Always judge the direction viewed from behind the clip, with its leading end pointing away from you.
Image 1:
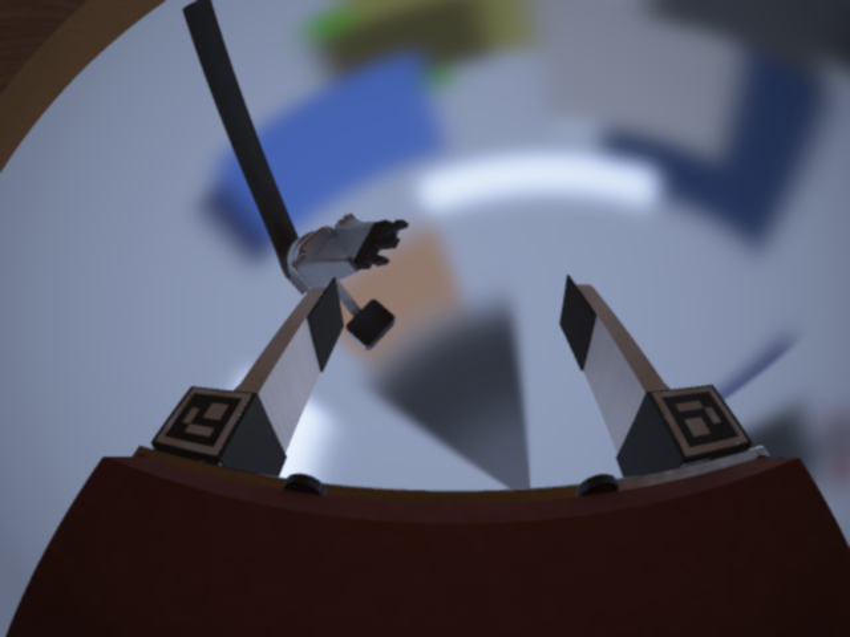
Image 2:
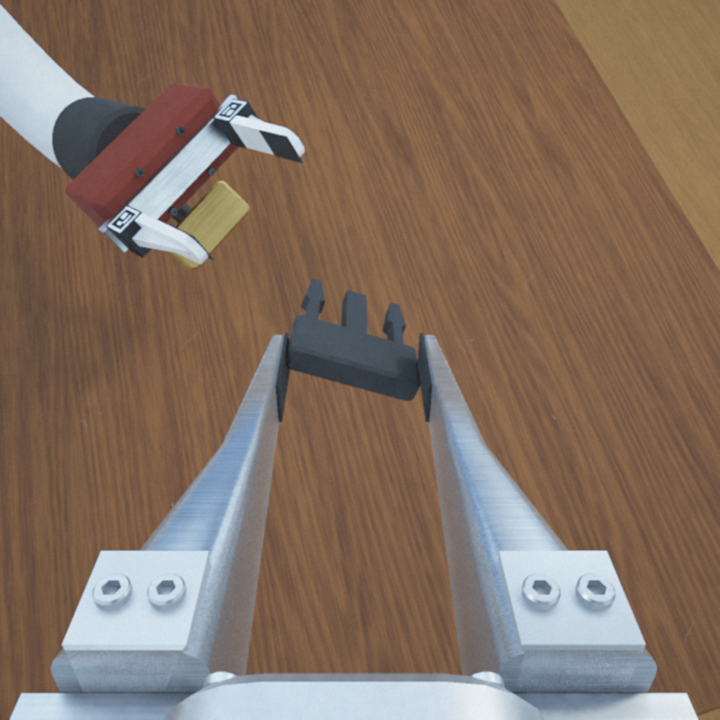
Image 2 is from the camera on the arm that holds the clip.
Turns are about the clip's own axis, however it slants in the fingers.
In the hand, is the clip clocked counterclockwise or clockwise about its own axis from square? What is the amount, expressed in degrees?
clockwise, 19°
